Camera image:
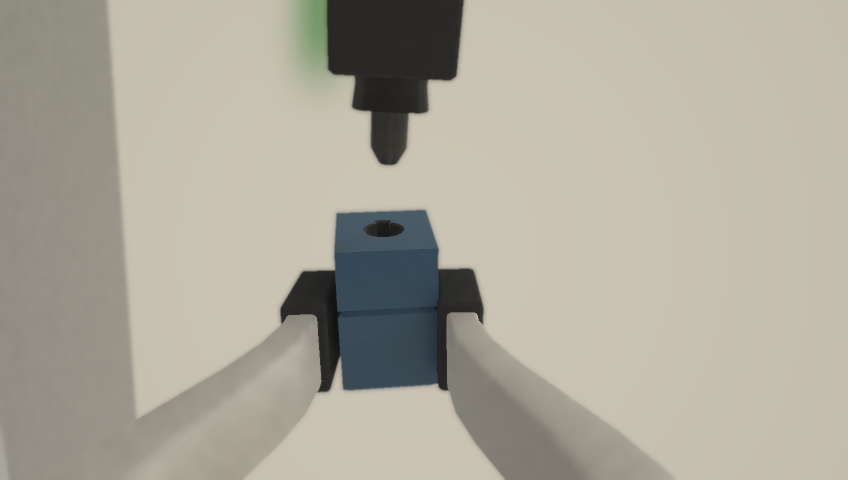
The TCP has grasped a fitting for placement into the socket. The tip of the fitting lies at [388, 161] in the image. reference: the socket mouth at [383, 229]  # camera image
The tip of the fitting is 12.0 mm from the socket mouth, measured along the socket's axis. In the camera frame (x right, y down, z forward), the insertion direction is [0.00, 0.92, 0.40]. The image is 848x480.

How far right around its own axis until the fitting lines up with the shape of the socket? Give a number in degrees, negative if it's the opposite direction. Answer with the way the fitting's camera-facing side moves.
3
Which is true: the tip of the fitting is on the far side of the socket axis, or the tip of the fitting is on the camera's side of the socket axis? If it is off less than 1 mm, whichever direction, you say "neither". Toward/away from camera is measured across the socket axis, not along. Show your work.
Tip at [388, 161], socket at [383, 229]
Gap along the axis ≈ 12.0 mm
Pushed straight in, it lands at [390, 242]
Its miss has a component of 13.5 px towards the camera
Scale that way ≈ 2.56 px/mm
Offset = 13.5 / 2.56 = 5.3 mm
Final answer: camera's side
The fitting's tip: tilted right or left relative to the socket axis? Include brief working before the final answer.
Tip at [388, 161]
10 mm back along its center line: [390, 89]
If it were straight, that would be at [386, 86]
The difference has a component of 4.4 px right
At about 7.81 px/mm, that's 4.4 / 7.81 = 0.6 mm
Its rear end leans asin(0.6 / 10) = 3° that way, so its tip points left
Final answer: left
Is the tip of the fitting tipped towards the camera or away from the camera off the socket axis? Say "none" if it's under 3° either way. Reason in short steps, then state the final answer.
If it were straight, the fitting would be seen about 75° from end-on
It's seen about 65° from end-on
Its rear end leans 75 - 65 = 10° towards the camera, so its tip points away from the camera
Final answer: away
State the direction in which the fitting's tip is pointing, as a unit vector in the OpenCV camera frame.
[-0.07, 0.84, 0.54]
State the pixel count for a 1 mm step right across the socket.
6.6
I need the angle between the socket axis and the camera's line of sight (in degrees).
68°
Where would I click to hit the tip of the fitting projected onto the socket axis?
[381, 151]
